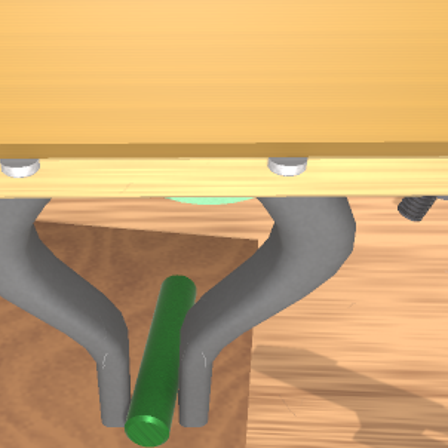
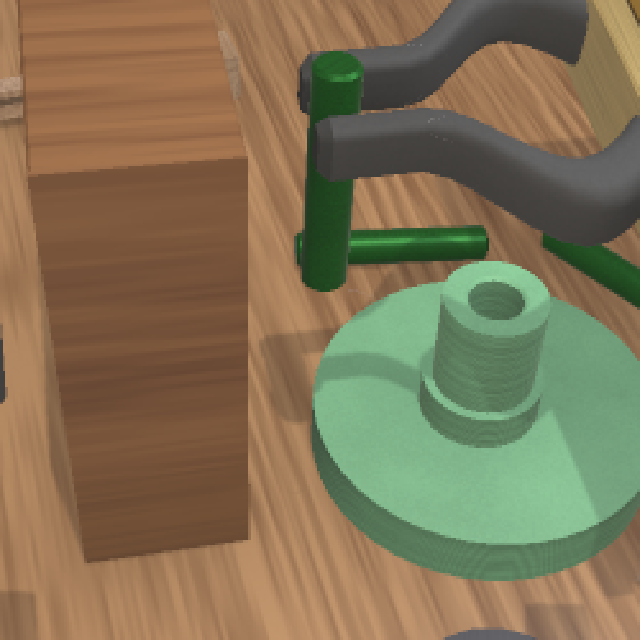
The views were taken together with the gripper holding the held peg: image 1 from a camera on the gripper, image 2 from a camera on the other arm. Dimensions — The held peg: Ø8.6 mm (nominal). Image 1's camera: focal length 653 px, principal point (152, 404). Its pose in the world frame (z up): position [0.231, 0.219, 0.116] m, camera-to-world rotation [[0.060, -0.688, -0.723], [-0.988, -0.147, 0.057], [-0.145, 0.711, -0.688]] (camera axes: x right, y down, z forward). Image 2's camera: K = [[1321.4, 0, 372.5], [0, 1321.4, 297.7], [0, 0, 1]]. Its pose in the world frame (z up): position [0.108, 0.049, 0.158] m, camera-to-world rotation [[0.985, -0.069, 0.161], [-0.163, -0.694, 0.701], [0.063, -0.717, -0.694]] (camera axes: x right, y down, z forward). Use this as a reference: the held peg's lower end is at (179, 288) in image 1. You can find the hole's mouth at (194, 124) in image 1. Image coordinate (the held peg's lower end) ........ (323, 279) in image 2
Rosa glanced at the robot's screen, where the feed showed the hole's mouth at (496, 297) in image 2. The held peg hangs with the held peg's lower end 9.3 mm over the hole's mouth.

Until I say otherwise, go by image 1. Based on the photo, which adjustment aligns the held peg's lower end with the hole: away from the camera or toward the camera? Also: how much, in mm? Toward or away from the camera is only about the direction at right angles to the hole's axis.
Toward, 34.6 mm
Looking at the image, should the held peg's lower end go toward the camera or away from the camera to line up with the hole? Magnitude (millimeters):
Toward, 34.6 mm
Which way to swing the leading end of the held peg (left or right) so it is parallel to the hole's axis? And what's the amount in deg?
Left, 1 deg
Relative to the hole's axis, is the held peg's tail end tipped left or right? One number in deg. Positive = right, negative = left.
-1
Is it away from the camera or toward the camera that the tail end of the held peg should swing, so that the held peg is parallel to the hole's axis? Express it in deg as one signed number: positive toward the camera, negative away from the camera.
-1
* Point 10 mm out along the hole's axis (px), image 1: (188, 145)
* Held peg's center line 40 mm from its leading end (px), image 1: (152, 406)
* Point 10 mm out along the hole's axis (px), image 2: (503, 260)
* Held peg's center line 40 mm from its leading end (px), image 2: (335, 100)
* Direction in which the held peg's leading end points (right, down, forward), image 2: [-0.07, 0.73, 0.68]
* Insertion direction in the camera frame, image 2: [-0.06, 0.72, 0.69]
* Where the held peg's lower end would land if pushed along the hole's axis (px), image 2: (321, 314)
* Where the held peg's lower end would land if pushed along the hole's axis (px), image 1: (183, 266)
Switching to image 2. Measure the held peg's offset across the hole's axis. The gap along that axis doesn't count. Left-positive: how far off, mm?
33.3 mm
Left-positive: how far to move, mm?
-33.3 mm
